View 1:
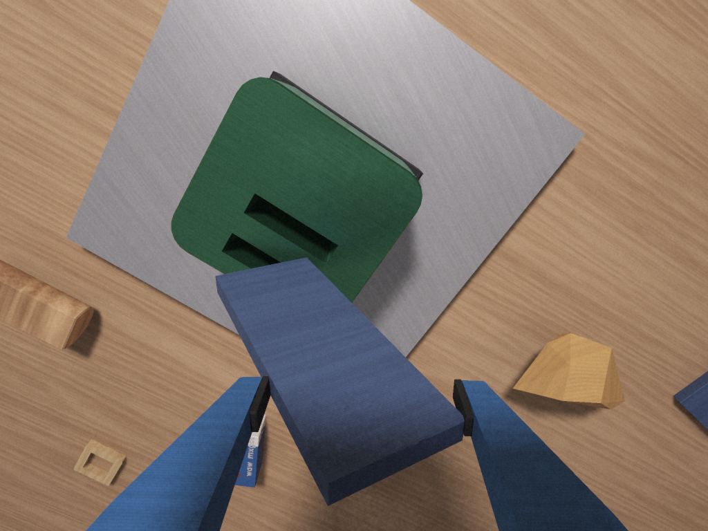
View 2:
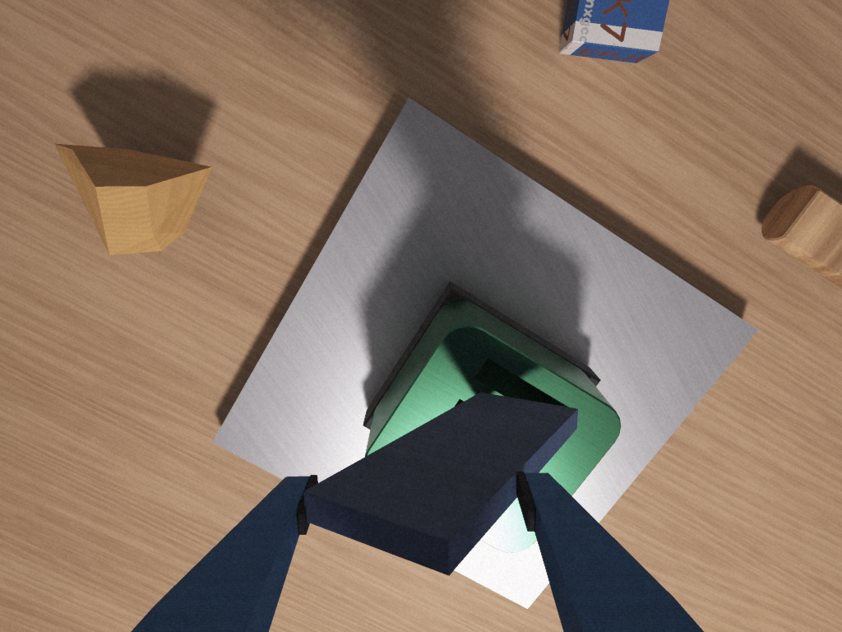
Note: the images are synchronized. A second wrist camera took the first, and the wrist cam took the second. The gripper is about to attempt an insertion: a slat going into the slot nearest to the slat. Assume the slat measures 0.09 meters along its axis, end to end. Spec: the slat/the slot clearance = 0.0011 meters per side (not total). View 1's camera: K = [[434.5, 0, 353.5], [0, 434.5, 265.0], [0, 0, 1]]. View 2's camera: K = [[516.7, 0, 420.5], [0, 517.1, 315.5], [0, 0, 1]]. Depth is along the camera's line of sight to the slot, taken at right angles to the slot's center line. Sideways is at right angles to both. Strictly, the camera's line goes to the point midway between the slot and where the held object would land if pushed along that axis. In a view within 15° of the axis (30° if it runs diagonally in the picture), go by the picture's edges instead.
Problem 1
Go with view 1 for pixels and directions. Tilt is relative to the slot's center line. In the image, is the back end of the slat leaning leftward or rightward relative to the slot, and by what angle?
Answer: Rightward, 30.3°
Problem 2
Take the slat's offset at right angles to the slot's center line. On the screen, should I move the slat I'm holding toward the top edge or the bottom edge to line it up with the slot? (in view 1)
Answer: bottom
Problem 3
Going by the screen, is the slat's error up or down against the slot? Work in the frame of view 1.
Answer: The error is up on the screen.
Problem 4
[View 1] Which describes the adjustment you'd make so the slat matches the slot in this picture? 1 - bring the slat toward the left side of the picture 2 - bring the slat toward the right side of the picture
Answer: 1
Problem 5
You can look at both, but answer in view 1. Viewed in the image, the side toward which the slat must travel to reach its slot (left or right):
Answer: Left
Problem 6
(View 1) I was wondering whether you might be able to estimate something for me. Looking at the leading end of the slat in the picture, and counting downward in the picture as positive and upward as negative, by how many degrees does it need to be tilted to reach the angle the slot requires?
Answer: +7.7°
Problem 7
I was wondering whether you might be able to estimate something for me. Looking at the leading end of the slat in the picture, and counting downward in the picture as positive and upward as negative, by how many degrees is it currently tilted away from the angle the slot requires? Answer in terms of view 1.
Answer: -7.7°
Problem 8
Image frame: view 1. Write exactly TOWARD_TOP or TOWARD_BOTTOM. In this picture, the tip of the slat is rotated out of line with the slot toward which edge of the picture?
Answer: TOWARD_TOP
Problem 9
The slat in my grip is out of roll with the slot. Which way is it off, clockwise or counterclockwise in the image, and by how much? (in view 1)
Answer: Counterclockwise, by 33.0°.
